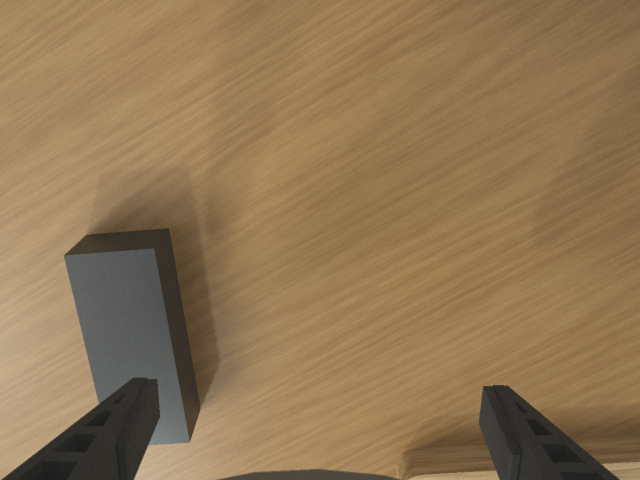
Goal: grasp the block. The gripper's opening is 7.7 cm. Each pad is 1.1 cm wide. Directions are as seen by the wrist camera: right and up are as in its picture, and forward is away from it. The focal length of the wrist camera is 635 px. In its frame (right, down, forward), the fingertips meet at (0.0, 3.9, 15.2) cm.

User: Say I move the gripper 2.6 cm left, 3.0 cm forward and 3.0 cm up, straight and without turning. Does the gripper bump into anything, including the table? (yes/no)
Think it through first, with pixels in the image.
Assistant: Path of the gripper's tip: (319, 400) to (228, 271)
Height above the table: 3.2 cm to -0.6 cm
After 2.1 cm, a finger hits the block at (123, 353).
Answer: yes
